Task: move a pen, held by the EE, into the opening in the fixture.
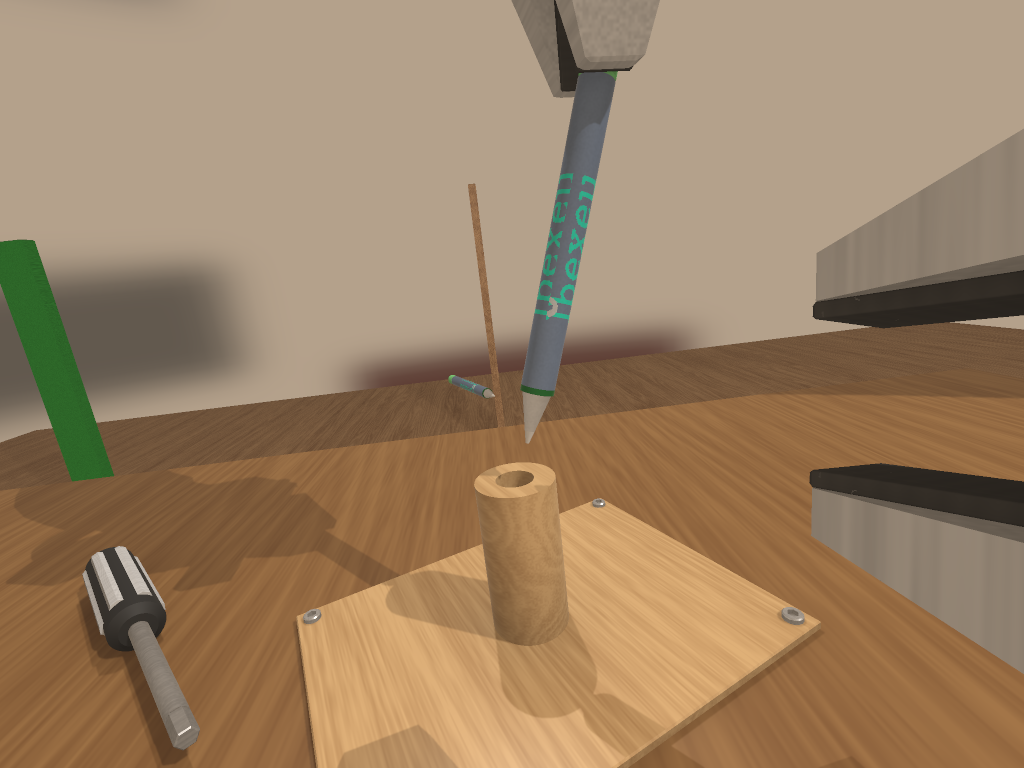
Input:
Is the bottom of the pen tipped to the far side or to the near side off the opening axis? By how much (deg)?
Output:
5° to the near side
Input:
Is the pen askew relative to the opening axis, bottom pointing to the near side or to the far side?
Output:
Near side
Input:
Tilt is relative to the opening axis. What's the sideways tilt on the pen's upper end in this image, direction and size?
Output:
Right, 17°
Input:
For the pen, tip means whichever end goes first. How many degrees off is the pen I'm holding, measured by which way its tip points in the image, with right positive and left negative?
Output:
-17°
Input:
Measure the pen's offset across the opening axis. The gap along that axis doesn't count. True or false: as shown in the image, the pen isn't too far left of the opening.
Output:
True
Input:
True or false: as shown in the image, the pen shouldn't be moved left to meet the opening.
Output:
False
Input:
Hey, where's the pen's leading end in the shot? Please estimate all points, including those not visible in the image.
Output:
[527, 443]
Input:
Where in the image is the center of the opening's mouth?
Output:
[514, 478]
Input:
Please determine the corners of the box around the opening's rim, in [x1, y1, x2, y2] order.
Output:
[495, 470, 533, 487]
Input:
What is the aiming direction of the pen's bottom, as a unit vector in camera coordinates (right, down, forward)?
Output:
[-0.18, 0.97, 0.15]
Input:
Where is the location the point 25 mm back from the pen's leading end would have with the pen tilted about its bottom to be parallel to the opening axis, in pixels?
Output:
[518, 364]
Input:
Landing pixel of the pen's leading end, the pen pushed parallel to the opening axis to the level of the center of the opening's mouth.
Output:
[531, 478]
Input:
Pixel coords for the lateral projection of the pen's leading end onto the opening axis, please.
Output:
[510, 443]
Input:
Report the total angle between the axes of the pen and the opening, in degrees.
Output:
17
